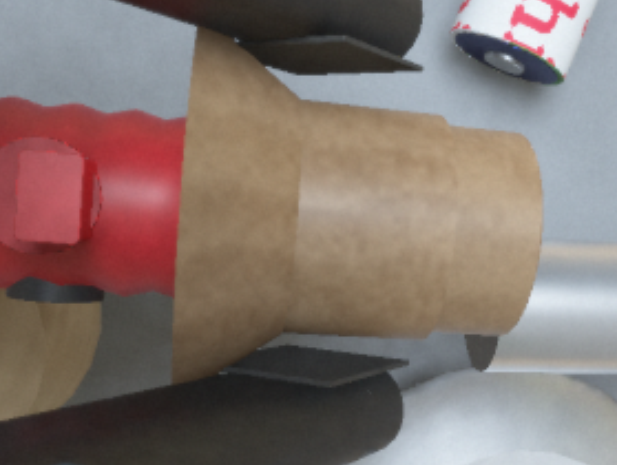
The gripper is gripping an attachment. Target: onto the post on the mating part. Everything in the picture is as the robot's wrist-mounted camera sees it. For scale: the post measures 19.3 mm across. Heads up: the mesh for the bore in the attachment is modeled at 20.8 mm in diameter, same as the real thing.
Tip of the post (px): (481, 303)
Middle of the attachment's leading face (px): (507, 234)
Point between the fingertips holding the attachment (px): (352, 214)
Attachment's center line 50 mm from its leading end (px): (93, 200)
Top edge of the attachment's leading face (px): (514, 133)
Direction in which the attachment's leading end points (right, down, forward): [0.97, 0.07, 0.22]
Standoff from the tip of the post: 0.6 mm
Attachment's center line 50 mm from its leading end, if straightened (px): (93, 215)
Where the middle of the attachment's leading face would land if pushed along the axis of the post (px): (511, 234)
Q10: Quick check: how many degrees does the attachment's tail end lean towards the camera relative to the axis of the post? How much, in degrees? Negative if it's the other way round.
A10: 0
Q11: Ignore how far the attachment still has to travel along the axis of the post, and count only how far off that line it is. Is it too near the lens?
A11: Yes
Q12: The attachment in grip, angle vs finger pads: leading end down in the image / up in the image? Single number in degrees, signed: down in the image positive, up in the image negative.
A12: 2
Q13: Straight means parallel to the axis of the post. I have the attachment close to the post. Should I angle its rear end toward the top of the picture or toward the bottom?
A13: Bottom
